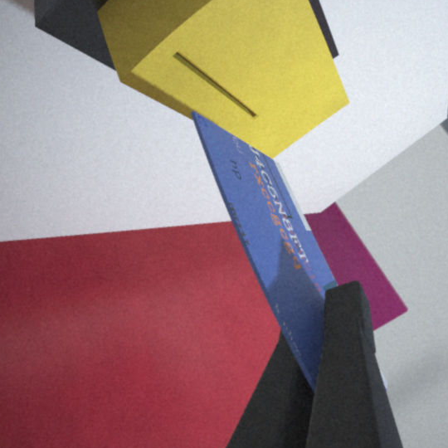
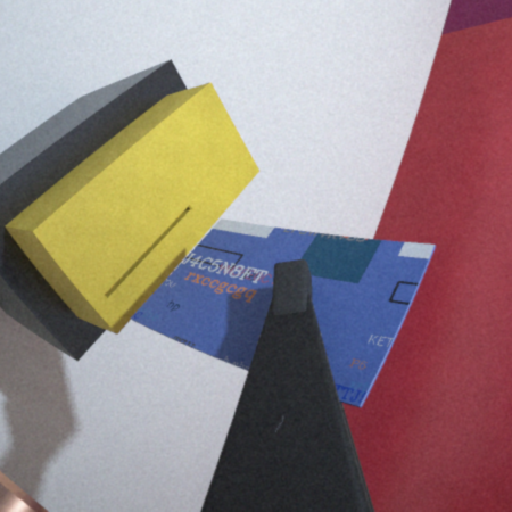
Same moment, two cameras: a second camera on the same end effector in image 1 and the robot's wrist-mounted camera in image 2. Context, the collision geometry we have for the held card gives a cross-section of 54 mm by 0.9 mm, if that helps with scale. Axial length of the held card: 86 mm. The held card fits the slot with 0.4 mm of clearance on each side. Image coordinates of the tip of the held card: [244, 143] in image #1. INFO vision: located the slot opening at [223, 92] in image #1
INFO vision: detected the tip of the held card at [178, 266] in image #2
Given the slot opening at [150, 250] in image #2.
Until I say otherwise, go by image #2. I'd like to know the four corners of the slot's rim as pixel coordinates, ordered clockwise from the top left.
[188, 207], [190, 210], [109, 297], [106, 294]

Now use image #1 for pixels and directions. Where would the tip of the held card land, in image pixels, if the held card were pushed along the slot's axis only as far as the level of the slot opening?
[211, 88]

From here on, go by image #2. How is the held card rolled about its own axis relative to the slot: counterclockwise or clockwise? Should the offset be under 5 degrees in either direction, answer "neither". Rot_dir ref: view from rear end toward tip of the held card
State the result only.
neither

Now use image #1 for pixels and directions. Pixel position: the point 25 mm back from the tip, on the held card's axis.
[279, 221]

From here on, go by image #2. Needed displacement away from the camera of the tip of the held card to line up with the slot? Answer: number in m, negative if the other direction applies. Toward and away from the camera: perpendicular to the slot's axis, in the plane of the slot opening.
0.003

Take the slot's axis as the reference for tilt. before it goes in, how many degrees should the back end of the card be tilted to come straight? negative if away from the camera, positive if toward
+4°

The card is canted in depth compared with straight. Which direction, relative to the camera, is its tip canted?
Toward the camera

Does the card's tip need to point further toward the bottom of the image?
Yes

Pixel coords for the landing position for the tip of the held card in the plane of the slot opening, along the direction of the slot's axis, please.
[144, 261]

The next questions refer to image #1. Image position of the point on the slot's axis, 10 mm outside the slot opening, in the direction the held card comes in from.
[236, 113]

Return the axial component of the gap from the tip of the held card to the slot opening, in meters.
0.023

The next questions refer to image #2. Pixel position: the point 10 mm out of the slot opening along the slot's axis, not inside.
[165, 251]

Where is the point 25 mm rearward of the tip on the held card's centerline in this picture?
[228, 280]

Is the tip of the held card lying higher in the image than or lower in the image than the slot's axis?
lower

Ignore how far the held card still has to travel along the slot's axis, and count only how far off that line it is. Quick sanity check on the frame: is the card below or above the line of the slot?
Below

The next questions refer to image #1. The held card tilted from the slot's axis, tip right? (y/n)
yes

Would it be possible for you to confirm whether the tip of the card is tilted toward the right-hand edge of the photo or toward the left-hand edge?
It is tilted toward the right-hand edge.

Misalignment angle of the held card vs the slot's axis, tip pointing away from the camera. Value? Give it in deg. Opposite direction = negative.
0
